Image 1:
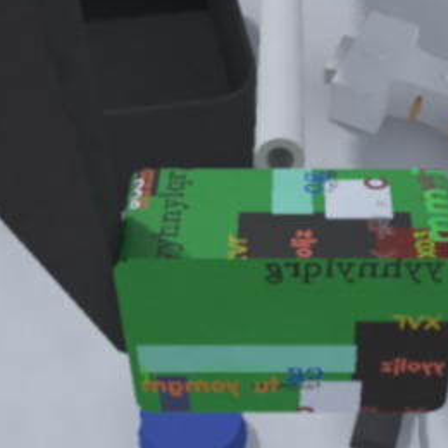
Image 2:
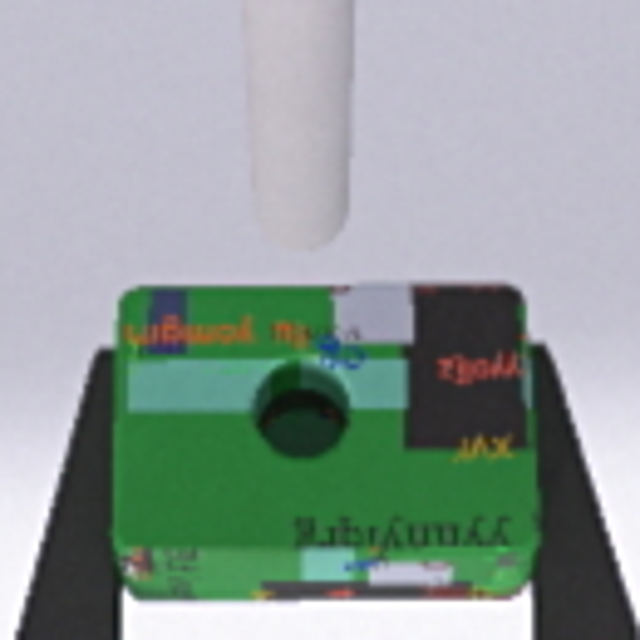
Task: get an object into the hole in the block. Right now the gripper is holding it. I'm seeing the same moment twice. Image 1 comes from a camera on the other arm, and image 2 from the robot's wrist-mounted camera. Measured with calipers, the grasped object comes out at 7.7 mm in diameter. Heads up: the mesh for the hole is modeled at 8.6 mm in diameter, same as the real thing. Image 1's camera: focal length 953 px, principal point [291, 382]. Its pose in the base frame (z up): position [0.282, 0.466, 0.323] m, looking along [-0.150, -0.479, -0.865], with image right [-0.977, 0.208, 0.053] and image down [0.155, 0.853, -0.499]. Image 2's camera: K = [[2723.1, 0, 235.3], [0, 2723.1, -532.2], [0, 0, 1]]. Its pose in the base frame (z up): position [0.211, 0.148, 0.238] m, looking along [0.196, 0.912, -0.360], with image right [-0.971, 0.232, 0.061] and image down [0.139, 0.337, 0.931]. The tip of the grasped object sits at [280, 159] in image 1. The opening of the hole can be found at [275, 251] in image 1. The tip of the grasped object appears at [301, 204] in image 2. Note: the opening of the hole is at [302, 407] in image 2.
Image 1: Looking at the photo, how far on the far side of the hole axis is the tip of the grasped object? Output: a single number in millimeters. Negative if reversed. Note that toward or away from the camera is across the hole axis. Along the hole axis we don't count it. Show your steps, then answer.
Image 1: leading end at [280, 159], hole at [275, 251]
Image 2: leading end at [301, 204], hole at [302, 407]
Let g be the gap along the axis, d the offset away from image 1's camera, and s the offset to the right in image 1
s ≈ 0.4 mm
In image 1 it looks 13.8 mm out along the axis: 0.62 g - 0.78 d = 13.8
In image 2 it looks 15.3 mm out along the axis: 0.27 g + 0.96 d + 0.02 s = 15.3
Solving: g = 31.2 mm, d = 7.1 mm
=> 7.1
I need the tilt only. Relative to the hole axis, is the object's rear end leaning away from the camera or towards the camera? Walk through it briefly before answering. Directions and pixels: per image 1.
Leading end at [280, 159]
30 mm back along its center line: [281, 56]
If it were straight, that would be at [281, 62]
The difference has a component of 6.1 px towards the camera
At about 5.4 px/mm, that's 6.1 / 5.4 = 1.1 mm
Its rear end leans asin(1.1 / 30) = 2° that way, so its leading end points away from the camera
=> Towards
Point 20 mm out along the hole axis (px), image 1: [277, 160]
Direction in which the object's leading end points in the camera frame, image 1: [0.00, 0.75, -0.66]
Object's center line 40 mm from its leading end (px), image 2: [298, 19]
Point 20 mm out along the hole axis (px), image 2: [300, 336]
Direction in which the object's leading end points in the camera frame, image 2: [0.03, 0.54, 0.84]
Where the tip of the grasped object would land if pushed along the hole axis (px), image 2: [303, 326]
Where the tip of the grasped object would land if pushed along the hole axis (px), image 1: [278, 295]
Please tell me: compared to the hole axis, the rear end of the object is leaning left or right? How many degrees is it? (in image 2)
0°
